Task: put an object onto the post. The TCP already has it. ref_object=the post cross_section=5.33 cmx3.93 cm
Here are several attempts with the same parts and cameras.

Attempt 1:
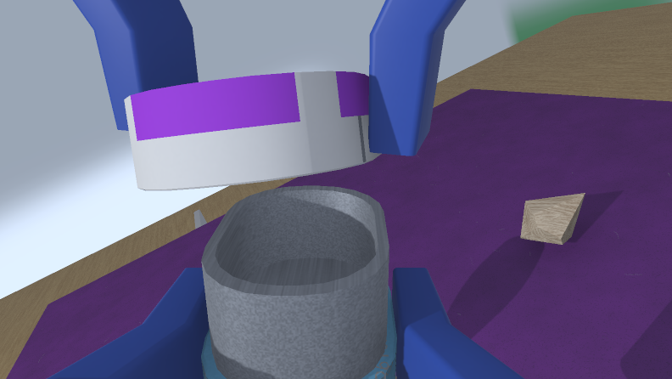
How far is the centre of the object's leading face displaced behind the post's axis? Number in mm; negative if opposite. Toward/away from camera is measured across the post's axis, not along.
-1.3
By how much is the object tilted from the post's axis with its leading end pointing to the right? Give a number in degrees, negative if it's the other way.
4
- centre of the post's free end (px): (301, 227)
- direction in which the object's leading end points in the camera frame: [0.11, 0.99, 0.08]
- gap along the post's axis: 15.8 mm

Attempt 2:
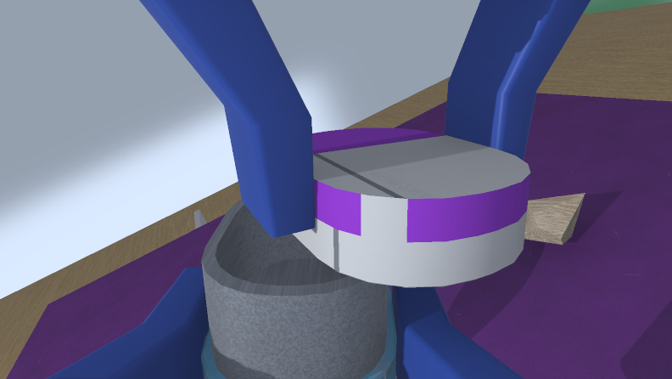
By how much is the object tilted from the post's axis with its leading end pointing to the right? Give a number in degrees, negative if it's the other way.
0
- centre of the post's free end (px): (301, 227)
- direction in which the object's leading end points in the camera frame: [0.01, 0.97, 0.26]
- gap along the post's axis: 1.7 mm

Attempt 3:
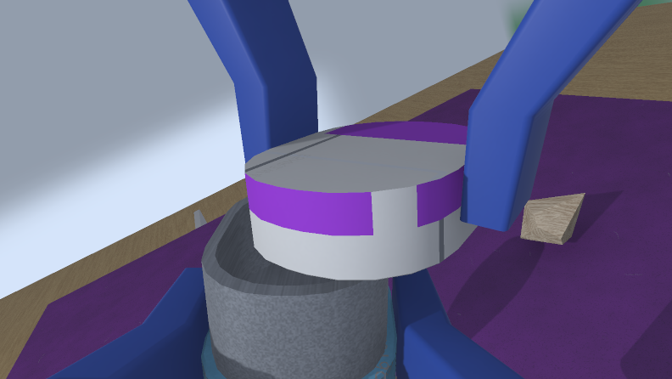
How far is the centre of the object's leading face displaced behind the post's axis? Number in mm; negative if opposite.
0.4
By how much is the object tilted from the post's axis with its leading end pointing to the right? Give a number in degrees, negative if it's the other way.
3
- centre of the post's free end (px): (301, 227)
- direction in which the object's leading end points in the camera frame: [0.06, 0.96, 0.27]
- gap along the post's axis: 2.9 mm

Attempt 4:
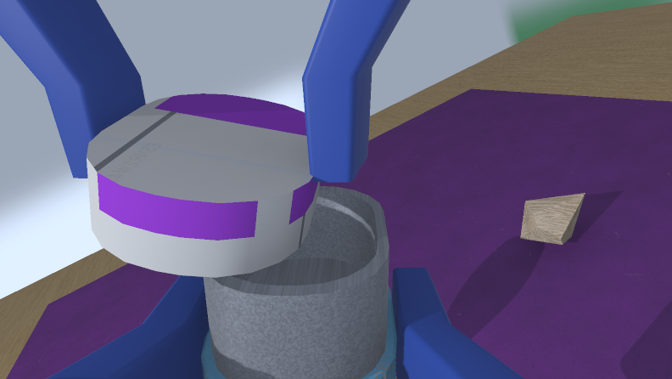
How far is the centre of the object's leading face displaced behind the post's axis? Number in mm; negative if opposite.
10.0
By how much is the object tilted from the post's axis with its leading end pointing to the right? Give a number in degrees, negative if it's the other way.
-8
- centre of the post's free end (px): (301, 227)
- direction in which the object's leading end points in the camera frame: [-0.17, 0.90, 0.40]
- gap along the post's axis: 5.3 mm

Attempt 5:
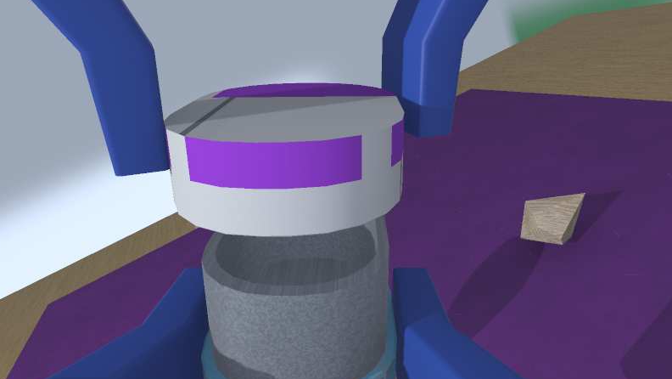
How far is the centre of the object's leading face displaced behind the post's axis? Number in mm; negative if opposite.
0.5
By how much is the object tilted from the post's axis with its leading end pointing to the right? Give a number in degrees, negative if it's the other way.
0
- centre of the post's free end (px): (301, 227)
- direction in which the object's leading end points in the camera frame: [0.01, 0.95, 0.31]
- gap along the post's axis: 12.9 mm

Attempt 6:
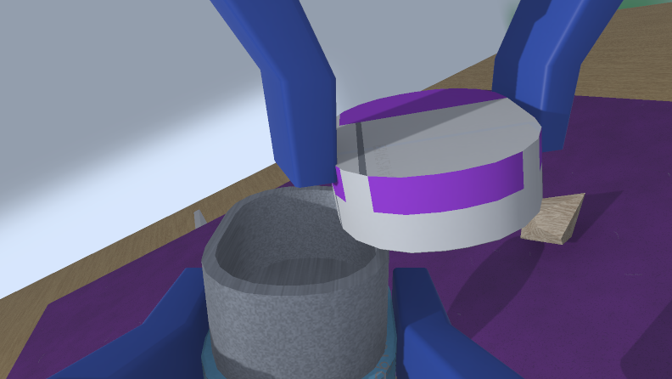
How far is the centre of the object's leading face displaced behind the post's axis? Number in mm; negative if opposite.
10.7
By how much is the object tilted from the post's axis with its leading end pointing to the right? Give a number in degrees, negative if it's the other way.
9
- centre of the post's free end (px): (301, 227)
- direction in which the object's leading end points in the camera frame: [0.17, 0.92, 0.36]
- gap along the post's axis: 7.1 mm

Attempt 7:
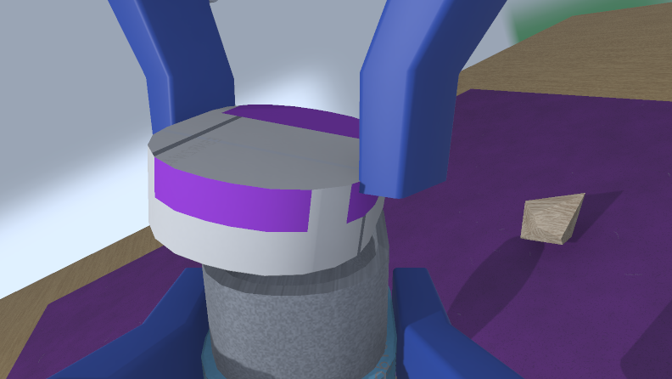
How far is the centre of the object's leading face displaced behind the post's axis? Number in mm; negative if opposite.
1.5
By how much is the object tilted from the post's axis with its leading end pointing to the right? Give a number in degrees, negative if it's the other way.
-7
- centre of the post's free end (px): (301, 227)
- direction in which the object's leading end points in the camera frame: [-0.13, 0.94, 0.32]
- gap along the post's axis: 5.9 mm

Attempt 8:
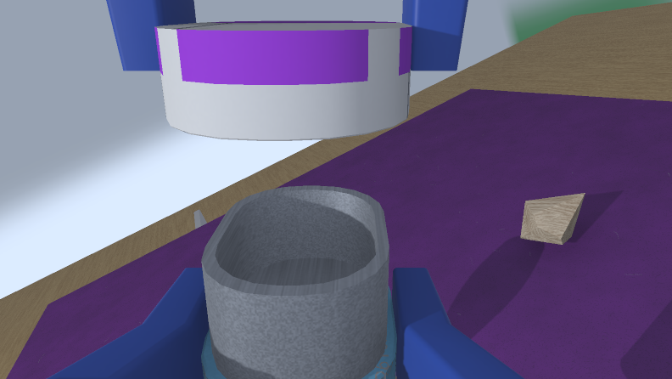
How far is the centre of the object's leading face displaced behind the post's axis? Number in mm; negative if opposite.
0.0
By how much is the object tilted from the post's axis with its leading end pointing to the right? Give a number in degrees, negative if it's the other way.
0
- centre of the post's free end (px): (301, 227)
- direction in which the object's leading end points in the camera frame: [0.00, 0.95, 0.31]
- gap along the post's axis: 29.2 mm
